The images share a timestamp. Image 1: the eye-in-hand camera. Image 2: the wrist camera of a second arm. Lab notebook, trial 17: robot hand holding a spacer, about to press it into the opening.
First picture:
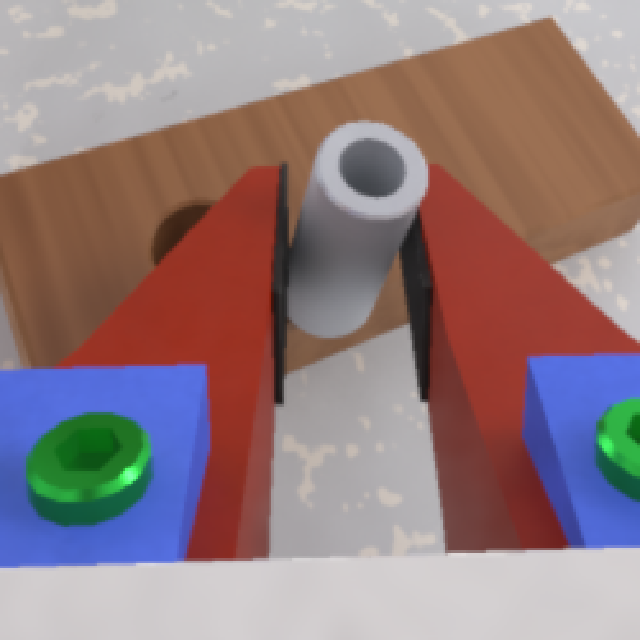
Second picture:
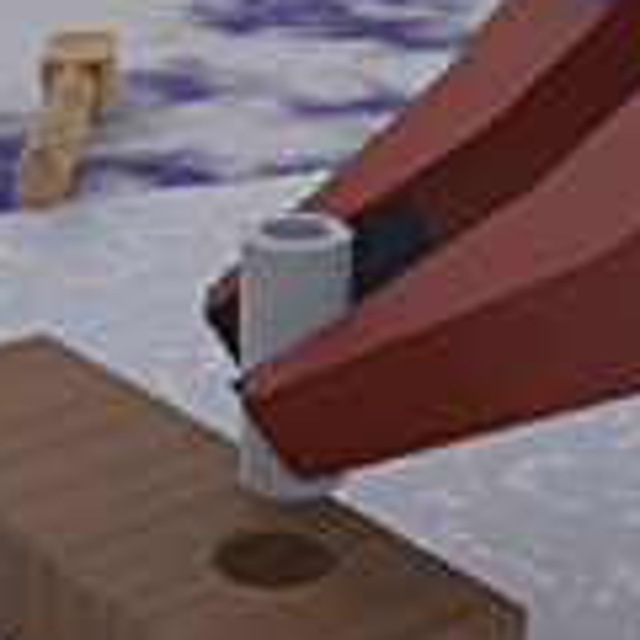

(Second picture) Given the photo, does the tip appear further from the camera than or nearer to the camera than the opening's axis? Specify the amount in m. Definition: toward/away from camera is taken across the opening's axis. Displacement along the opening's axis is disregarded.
further, 0.0142 m

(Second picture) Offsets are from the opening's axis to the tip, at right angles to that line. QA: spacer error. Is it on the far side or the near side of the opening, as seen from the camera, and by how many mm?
Far side, 14.2 mm

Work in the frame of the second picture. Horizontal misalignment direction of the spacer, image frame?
right
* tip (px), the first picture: (326, 291)
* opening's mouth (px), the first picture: (202, 246)
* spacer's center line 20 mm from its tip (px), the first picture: (362, 195)
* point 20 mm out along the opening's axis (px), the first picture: (218, 144)
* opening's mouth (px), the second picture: (274, 555)
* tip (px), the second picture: (292, 474)
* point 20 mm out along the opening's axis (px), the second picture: (275, 348)
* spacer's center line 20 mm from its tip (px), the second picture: (294, 279)
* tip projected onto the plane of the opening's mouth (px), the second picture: (292, 483)
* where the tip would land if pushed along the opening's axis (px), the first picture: (325, 295)

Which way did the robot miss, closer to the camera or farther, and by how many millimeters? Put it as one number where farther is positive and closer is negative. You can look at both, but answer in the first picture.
-2.1 mm
